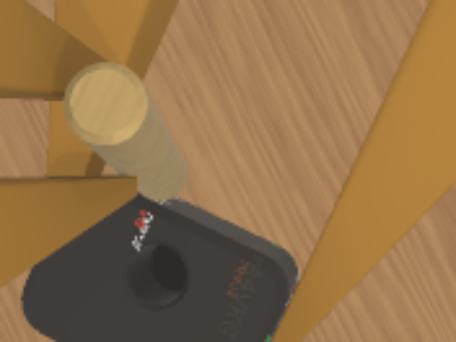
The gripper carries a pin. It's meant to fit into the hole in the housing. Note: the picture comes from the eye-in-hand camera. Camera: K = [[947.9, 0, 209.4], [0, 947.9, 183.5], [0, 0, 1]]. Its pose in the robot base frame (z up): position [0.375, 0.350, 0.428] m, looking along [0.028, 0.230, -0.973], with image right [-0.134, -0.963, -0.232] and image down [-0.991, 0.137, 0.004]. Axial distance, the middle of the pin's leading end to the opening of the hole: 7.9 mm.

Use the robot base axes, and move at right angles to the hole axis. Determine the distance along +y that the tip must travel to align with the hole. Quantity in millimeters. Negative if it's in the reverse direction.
5.7
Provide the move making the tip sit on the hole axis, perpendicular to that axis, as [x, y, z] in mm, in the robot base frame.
[-18.7, 5.7, -0.3]
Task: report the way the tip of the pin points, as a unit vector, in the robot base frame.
[-0.11, 0.19, -0.98]
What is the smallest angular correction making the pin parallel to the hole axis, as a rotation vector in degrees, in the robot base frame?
[-8, -8, -1]
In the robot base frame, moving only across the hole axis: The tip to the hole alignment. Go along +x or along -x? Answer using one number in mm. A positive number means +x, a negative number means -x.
-18.7
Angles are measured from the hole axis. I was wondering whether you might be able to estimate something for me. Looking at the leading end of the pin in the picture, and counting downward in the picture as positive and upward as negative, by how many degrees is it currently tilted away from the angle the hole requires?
+9°
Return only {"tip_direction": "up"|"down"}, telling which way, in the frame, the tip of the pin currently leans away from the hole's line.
{"tip_direction": "down"}
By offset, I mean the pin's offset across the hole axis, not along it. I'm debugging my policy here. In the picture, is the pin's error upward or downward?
Upward
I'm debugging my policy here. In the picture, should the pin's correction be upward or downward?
Downward
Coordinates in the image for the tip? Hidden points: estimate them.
(160, 173)
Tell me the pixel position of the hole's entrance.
(155, 275)
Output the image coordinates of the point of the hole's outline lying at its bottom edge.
(155, 305)
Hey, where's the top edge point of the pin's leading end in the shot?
(161, 152)
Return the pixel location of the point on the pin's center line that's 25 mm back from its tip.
(142, 150)
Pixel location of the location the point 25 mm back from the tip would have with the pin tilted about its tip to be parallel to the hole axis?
(122, 177)
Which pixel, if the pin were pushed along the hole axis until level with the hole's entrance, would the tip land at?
(170, 173)
